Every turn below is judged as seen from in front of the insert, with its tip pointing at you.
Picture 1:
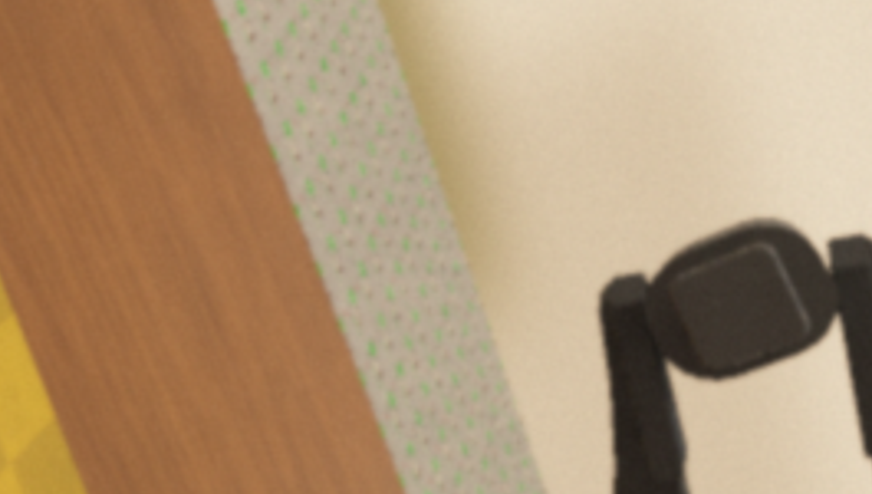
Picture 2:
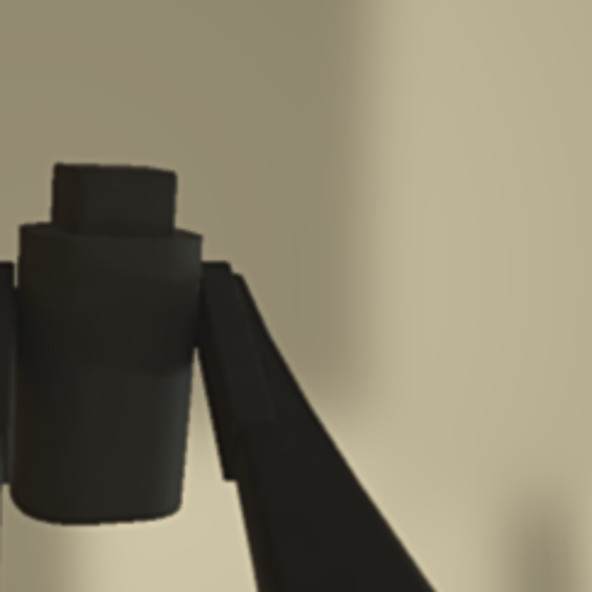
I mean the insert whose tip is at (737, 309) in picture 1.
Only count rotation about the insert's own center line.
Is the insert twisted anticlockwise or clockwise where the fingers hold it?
anticlockwise
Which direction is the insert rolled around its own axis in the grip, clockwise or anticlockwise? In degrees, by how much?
anticlockwise, 14 degrees
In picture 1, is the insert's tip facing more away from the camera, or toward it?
toward
